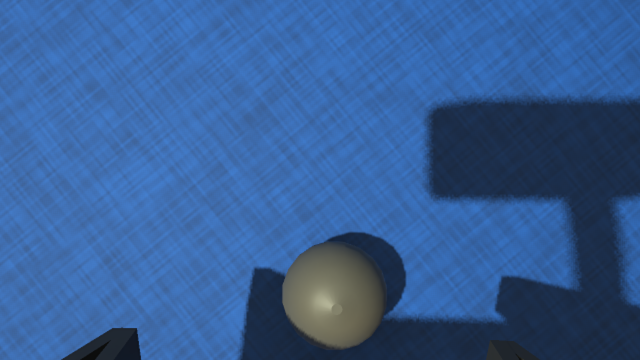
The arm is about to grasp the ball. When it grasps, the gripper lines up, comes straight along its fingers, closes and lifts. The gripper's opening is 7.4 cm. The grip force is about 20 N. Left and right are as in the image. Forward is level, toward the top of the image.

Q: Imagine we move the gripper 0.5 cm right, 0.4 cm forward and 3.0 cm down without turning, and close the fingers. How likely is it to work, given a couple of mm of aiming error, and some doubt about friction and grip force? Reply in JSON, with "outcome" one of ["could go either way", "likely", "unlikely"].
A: {"outcome": "likely"}

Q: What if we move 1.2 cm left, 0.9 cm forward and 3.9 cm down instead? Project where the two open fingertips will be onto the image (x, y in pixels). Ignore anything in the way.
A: (157, 269) and (396, 277)
